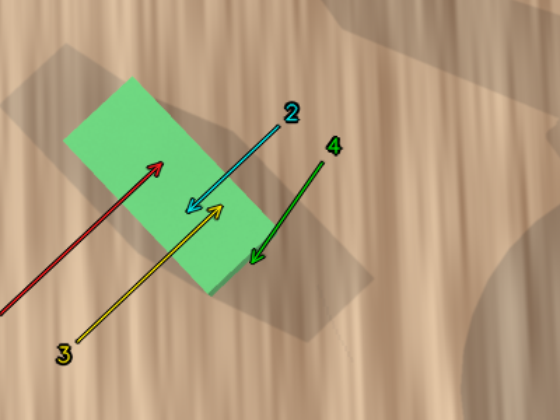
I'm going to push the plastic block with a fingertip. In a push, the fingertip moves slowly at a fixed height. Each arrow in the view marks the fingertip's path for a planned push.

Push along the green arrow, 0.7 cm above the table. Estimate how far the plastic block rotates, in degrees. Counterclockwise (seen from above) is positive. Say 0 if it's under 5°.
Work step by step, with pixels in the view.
The push goes from (322, 162) to (252, 262).
In the view, it goes mostly down.
The center of mass is at (172, 189).
The push's line passes right of the center of mass.
Pushing down, right of the center of mass, turns it clockwise.
Answer: -29
